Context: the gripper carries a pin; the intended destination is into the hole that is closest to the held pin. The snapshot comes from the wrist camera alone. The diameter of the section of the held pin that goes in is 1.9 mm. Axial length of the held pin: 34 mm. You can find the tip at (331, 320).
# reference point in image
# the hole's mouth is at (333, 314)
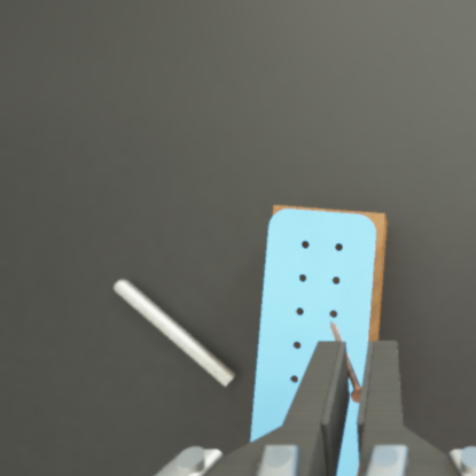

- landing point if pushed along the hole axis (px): (339, 313)
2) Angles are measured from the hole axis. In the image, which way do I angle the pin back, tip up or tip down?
Tip down
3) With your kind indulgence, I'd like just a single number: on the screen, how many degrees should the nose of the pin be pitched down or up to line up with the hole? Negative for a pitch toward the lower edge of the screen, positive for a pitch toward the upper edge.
-24.7°
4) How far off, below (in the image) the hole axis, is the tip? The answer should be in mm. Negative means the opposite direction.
0
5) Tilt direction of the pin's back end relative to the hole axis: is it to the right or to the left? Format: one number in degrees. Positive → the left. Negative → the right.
-18.9
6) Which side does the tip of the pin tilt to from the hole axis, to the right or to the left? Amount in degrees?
18.9 degrees left
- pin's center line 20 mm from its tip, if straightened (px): (320, 330)
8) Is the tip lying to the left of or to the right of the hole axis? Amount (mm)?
2 mm right
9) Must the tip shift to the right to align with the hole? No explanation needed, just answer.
no
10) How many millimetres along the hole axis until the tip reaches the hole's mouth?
Hard to tell from nearly end-on: roughly 15 to 33 mm. A look from the side would settle it.
